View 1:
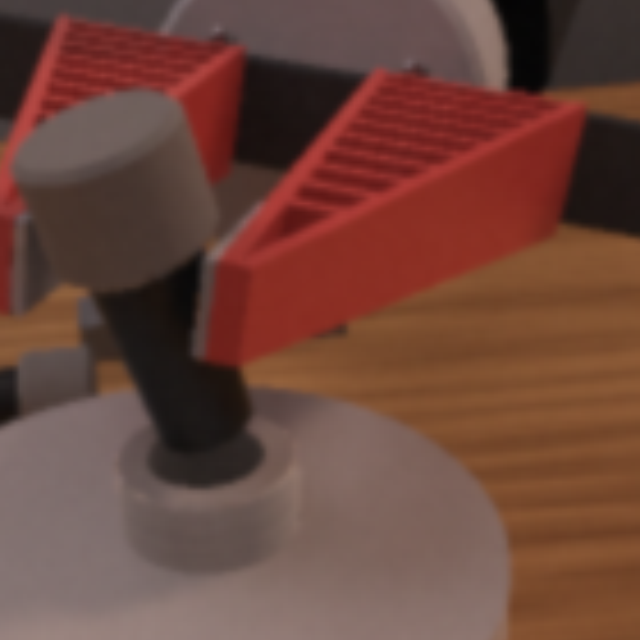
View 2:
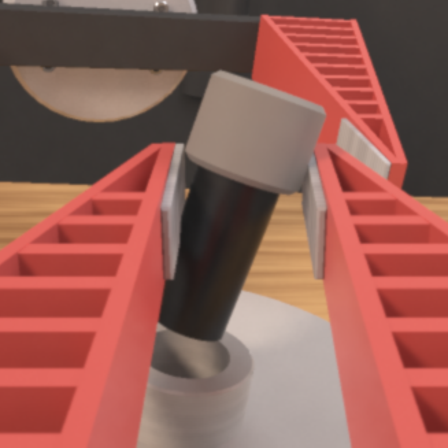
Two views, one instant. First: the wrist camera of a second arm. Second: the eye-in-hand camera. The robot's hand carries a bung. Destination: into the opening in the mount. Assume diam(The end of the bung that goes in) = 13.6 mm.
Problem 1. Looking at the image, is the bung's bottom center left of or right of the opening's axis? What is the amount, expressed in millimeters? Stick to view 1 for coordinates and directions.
0.3 mm right
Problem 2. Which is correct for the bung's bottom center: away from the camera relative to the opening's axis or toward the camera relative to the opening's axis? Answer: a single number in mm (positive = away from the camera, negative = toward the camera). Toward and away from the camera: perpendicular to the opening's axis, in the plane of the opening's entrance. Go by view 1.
-0.2
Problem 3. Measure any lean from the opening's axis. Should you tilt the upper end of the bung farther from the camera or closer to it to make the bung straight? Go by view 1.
farther
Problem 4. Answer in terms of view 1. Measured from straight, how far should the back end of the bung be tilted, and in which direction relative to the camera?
5°, away from the camera
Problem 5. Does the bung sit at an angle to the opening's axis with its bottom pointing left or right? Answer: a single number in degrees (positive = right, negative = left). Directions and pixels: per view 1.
13
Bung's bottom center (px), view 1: (205, 420)
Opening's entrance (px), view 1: (205, 455)
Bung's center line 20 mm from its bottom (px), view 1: (152, 283)
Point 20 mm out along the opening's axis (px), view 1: (192, 307)
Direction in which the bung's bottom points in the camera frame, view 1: [0.30, 0.78, 0.55]
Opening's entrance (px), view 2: (185, 352)
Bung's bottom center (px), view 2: (187, 323)
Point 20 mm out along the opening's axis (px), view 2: (203, 234)
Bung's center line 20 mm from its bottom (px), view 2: (229, 204)
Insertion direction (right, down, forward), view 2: [-0.16, 0.97, 0.20]
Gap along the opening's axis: 4.9 mm
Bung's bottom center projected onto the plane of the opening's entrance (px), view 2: (182, 351)
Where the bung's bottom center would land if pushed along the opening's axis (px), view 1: (208, 455)
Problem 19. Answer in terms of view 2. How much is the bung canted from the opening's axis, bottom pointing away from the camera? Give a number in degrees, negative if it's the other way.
-10
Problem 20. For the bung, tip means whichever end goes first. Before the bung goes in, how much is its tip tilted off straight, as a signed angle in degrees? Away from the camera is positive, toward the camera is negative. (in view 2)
-10°
